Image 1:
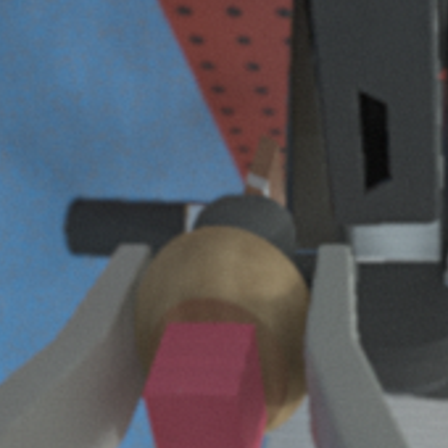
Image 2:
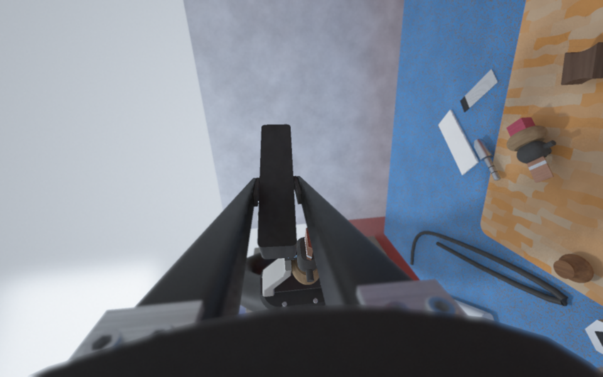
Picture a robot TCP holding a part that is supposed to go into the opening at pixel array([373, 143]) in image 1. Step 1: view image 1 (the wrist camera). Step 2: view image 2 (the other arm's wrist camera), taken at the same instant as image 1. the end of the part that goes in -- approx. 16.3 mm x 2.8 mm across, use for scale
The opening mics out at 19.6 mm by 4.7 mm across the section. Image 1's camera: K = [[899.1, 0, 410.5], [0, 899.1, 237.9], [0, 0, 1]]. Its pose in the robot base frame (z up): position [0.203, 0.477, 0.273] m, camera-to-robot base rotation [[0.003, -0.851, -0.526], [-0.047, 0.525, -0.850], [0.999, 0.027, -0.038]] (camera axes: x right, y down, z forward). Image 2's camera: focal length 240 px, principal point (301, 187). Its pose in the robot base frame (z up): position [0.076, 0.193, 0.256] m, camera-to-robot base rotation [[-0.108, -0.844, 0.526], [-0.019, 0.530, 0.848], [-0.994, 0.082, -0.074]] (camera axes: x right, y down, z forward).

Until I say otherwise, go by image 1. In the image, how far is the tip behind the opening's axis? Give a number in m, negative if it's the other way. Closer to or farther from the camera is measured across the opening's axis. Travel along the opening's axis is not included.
0.0092
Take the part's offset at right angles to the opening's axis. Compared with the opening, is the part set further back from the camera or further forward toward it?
Further back
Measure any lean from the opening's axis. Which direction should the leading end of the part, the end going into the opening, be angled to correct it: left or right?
right
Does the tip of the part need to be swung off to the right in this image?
Yes.
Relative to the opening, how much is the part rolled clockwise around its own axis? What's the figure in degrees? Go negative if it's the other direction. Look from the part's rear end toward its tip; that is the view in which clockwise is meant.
2
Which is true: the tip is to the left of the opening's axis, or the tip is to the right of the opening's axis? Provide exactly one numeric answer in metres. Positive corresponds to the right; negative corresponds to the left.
-0.0157
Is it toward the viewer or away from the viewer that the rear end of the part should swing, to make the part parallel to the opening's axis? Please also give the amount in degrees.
Toward, 4°
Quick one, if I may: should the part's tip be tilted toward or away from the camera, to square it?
Away
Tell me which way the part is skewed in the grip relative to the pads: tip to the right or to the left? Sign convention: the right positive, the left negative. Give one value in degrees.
1
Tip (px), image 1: (274, 172)
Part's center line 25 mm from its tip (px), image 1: (250, 259)
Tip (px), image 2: (309, 237)
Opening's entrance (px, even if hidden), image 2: (280, 230)
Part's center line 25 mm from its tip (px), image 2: (307, 252)
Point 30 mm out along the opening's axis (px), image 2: (282, 246)
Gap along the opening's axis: 0.0028 m
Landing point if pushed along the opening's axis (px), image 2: (309, 235)
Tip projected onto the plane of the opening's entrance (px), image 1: (276, 165)
